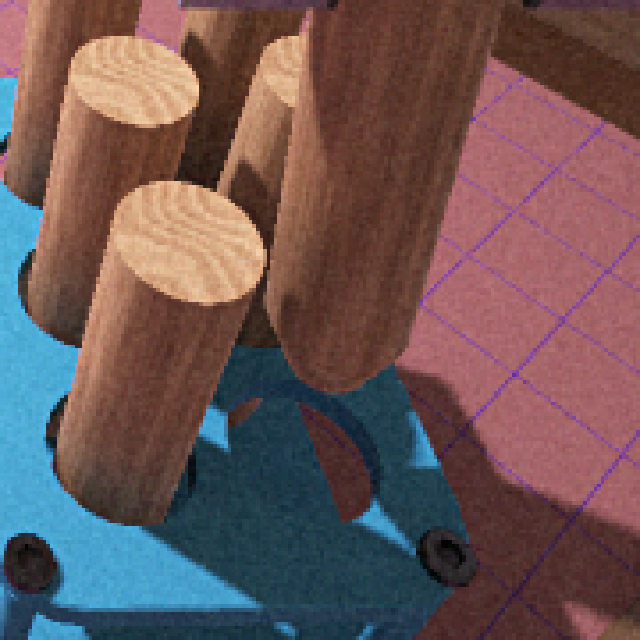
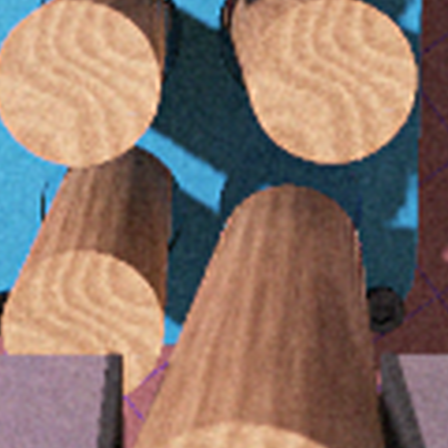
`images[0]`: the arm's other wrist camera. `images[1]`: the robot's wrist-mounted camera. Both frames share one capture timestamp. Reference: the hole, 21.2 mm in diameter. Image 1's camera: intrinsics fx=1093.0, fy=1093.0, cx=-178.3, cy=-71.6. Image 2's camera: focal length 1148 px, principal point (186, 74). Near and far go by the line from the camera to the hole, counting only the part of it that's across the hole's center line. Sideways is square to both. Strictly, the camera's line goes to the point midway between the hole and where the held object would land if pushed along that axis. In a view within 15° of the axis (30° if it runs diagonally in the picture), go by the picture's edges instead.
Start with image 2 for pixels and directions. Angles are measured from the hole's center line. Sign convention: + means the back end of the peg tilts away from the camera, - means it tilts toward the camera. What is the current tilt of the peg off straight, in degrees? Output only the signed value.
-5.5

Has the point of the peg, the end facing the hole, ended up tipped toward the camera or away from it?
Away from it

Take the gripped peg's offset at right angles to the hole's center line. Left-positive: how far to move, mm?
-0.9 mm

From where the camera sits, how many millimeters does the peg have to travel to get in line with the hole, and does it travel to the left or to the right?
0.9 mm, to the right

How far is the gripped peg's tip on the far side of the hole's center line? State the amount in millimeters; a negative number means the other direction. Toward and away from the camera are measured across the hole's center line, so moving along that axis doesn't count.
-2.0

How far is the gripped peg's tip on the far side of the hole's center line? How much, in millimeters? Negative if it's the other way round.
-2.0
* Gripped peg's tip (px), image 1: (326, 360)
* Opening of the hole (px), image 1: (302, 447)
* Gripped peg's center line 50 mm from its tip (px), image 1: (386, 79)
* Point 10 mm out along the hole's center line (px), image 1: (321, 410)
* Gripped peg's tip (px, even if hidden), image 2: (292, 236)
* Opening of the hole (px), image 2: (290, 208)
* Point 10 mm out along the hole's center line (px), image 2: (296, 227)
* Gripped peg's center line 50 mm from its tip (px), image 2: (274, 364)
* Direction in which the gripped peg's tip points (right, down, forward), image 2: [0.12, -0.08, 0.99]
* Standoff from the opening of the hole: 19.7 mm
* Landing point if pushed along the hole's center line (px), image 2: (280, 198)
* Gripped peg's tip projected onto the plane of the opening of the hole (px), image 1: (288, 436)

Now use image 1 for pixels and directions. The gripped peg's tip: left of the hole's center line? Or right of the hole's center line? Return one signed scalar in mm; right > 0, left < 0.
-2.2

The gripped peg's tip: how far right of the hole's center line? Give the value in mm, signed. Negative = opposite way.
-2.2
